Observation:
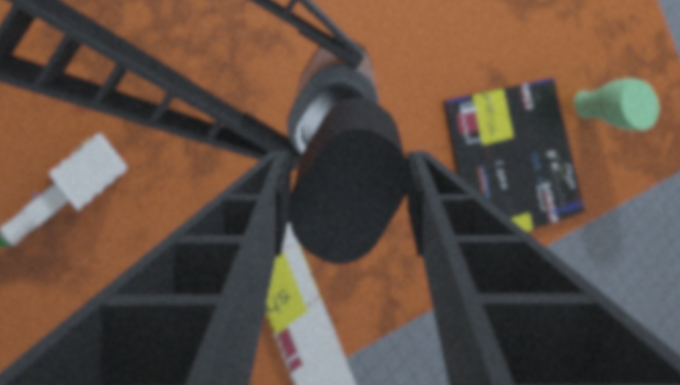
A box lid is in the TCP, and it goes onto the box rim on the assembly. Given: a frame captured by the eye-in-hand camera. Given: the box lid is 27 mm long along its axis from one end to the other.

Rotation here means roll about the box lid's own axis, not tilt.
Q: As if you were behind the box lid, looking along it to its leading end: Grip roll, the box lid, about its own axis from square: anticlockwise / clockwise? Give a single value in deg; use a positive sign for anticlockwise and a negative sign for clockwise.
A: -32
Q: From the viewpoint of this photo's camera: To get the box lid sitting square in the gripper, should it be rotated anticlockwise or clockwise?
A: anticlockwise
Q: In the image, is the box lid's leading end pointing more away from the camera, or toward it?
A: away
